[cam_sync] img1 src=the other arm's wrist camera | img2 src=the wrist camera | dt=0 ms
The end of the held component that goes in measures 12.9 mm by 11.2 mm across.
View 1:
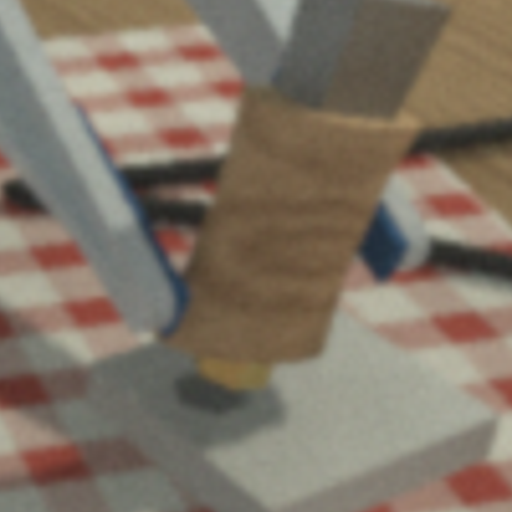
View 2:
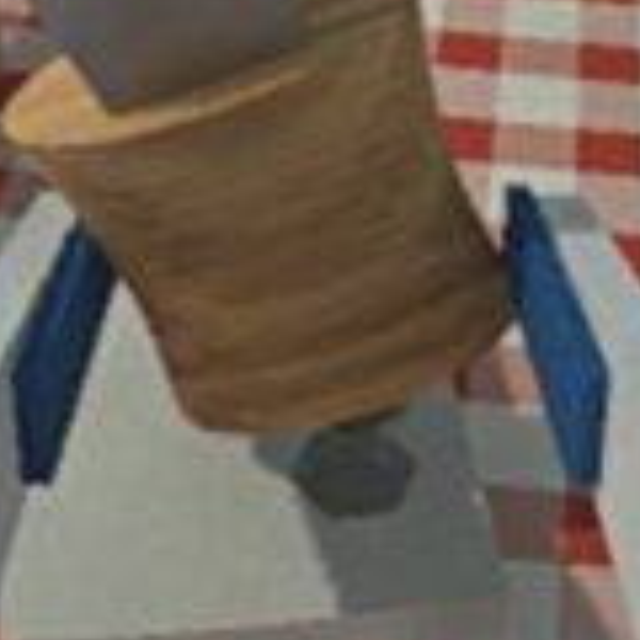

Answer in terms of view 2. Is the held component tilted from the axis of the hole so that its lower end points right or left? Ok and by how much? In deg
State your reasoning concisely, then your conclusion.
Lower end at [366, 387]
30 mm back along its center line: [264, 174]
If it were straight, that would be at [375, 150]
The difference has a component of 110.3 px left
At about 11.94 px/mm, that's 110.3 / 11.94 = 9.2 mm
Its tail end leans asin(9.2 / 30) = 18° that way, so its lower end points right
Answer: 18° right

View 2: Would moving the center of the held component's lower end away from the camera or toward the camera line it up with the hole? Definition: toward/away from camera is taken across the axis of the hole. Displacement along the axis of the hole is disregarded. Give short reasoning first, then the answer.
View 2: lower end at [366, 387], hole at [353, 470]
View 1: lower end at [227, 373], hole at [212, 391]
Let g be the gap along the axis, d the offset away from view 2's camera, and s the offset to the right in view 2
s ≈ 0.9 mm
In view 2 it looks 8.3 mm out along the axis: 0.61 g + 0.79 d = 8.3
In view 1 it looks 3.2 mm out along the axis: 0.83 g - 0.48 d - 0.3 s = 3.2
Solving: g = 7.1 mm, d = 5.0 mm
Answer: Toward

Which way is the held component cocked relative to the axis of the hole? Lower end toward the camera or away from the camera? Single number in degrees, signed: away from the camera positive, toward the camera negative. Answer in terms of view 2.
4
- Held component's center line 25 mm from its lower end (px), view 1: [285, 226]
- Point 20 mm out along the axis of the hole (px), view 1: [225, 284]
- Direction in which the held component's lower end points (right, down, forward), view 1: [-0.26, 0.87, 0.42]
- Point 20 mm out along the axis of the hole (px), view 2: [358, 333]
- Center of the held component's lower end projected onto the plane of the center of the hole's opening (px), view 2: [364, 432]
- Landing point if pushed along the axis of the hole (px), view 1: [222, 409]
